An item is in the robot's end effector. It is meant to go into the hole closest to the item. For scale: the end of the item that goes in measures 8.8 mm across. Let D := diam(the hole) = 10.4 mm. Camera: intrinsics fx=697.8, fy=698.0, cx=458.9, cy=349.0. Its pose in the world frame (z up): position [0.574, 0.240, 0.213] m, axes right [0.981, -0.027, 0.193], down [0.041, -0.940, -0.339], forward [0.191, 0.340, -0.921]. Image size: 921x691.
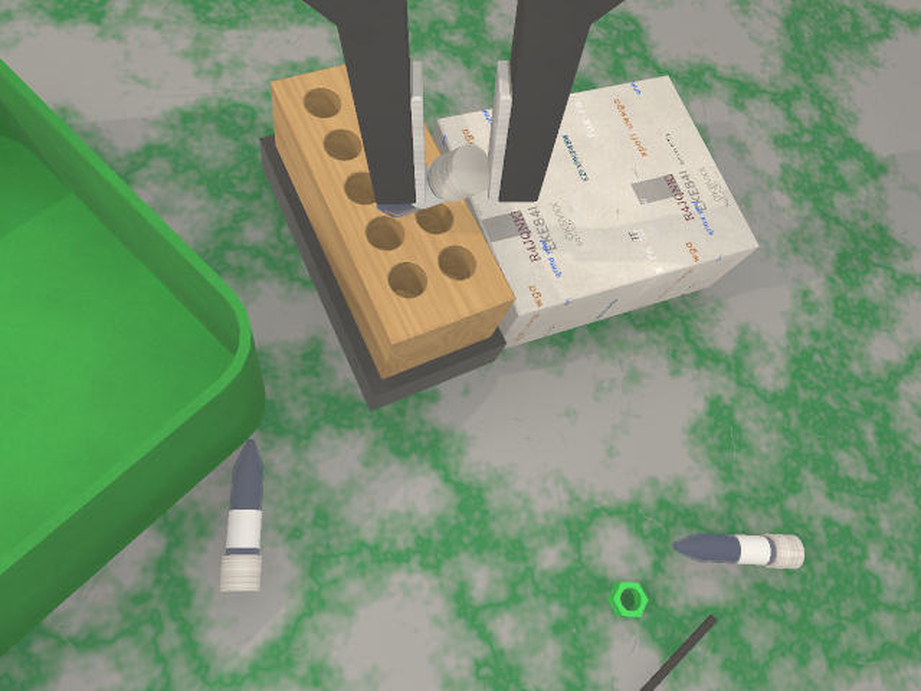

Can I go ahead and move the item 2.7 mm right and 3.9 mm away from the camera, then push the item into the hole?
No. That move goes the wrong way. Swing the item's tail end 26° left and 14° away from the camera, pivoting on its tip. Move the item 2.7 mm right and 3.9 mm towards the camera. Then guide it straight in.
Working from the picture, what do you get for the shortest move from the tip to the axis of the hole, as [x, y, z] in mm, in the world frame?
[2.1, -4.3, 0.0]
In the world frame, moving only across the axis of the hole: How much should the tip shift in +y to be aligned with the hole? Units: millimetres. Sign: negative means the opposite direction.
-4.3
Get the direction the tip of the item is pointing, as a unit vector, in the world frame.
[-0.40, 0.27, -0.87]
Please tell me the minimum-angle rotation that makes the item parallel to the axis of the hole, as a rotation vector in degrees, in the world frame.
[-16, -24, 0]
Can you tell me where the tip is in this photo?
(380, 206)
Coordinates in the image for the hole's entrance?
(385, 232)
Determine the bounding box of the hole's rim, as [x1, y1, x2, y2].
[366, 215, 404, 249]
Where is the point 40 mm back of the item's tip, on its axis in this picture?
(468, 170)
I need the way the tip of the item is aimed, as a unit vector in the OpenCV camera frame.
[-0.57, 0.02, 0.82]
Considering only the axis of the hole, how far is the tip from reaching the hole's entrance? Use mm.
5.9 mm
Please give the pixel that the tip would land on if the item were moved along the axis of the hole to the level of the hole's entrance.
(378, 217)
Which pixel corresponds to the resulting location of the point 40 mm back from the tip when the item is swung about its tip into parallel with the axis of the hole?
(397, 105)
